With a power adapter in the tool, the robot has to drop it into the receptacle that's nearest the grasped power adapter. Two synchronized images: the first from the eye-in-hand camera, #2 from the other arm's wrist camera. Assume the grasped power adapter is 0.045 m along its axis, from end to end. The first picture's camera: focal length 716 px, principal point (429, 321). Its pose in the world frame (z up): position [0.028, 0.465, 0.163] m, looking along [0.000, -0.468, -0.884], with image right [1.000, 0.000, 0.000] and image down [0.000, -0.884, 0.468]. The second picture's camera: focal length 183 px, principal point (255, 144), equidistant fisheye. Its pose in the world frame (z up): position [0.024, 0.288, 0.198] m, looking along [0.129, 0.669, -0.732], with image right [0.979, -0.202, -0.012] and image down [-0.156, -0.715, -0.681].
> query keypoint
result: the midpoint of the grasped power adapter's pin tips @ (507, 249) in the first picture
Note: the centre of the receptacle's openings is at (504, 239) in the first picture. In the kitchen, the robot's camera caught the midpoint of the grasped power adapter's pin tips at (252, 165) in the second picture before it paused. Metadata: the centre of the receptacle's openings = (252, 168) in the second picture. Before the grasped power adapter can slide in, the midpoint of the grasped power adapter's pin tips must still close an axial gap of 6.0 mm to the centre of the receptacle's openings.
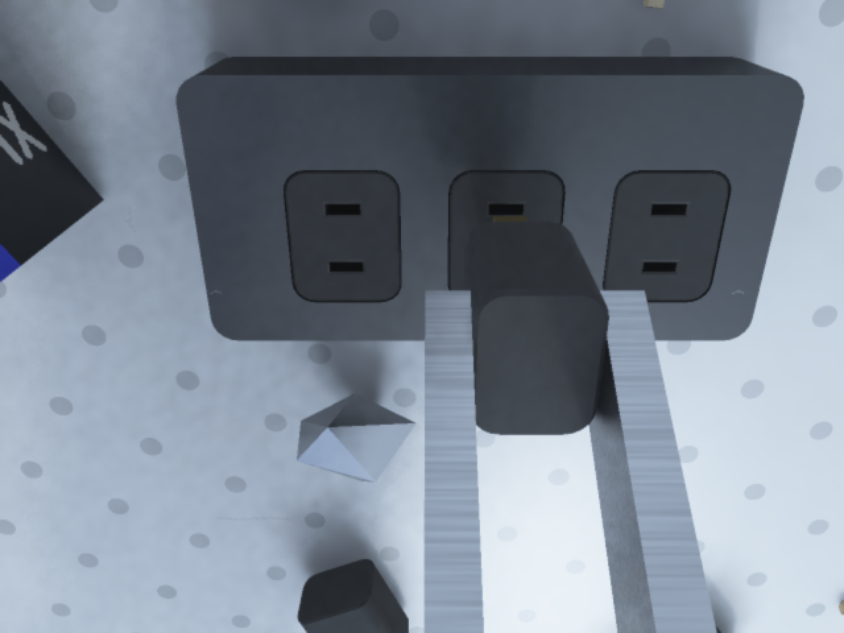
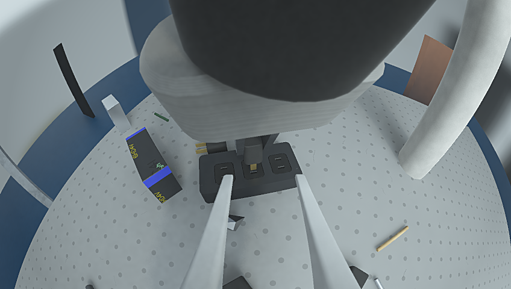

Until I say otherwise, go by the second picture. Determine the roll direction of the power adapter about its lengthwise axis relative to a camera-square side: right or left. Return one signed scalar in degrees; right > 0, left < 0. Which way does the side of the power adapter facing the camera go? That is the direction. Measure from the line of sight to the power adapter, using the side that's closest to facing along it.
9

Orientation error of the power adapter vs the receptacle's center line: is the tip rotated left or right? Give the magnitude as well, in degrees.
0 deg

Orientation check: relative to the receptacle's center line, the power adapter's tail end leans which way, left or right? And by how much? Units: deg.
0 deg

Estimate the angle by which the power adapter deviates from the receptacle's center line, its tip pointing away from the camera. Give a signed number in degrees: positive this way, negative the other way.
0

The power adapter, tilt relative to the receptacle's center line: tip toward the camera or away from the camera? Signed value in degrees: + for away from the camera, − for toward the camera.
0
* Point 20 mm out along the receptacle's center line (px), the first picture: (514, 279)
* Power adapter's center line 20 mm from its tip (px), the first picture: (518, 292)
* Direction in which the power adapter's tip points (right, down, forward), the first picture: [0.00, -0.47, 0.88]
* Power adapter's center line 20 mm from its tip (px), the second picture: (251, 153)
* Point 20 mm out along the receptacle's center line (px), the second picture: (252, 157)
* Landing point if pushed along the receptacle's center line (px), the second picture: (252, 168)
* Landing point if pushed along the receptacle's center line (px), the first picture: (504, 238)

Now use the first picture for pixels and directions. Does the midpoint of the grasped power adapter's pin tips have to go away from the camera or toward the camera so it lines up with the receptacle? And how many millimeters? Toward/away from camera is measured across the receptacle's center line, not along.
Away, 0.2 mm
